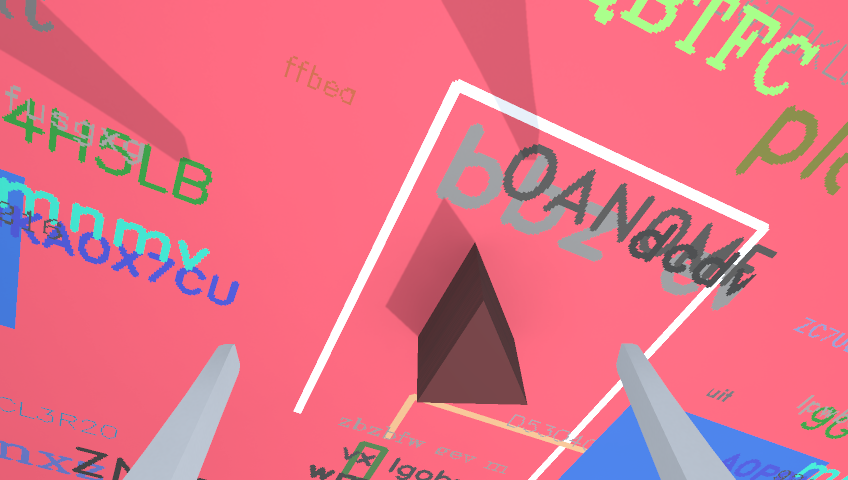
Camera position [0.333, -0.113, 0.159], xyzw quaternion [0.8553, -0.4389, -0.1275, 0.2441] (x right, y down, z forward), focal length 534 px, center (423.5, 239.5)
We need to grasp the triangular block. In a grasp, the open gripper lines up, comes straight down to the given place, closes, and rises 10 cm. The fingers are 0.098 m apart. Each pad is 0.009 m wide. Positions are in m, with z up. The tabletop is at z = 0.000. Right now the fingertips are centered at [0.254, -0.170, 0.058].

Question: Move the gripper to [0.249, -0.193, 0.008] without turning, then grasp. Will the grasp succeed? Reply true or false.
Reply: true

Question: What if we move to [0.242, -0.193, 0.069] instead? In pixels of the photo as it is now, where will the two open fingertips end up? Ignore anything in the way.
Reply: [281, 450] and [656, 450]

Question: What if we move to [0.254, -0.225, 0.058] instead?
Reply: [412, 436] and [752, 436]

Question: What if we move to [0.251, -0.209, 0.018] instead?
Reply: [370, 326] and [655, 326]

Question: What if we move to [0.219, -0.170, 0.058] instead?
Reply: [184, 428] and [527, 427]
